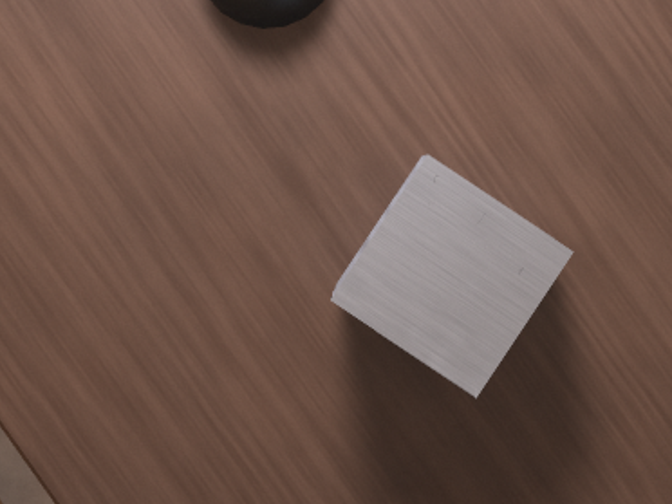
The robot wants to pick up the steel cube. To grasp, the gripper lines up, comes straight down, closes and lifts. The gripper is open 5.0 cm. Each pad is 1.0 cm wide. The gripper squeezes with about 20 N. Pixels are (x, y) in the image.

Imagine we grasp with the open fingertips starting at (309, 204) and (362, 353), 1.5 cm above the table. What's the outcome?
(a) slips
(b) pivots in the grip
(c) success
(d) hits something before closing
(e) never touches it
a
